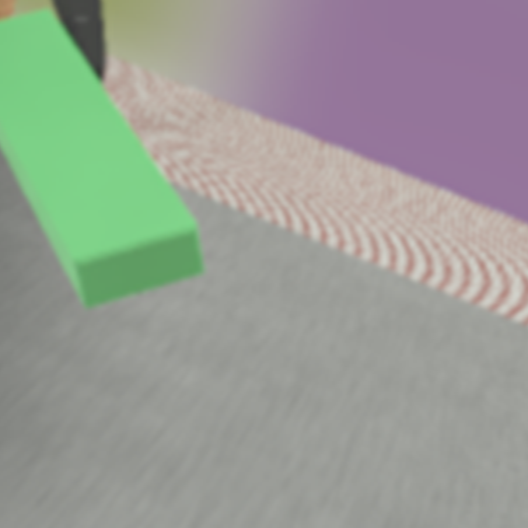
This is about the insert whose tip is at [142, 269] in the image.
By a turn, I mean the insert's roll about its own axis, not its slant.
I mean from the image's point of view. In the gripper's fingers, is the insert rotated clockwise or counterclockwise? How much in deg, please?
Counterclockwise, 17°
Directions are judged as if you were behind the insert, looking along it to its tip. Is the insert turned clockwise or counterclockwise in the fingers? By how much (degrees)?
Clockwise, 17°
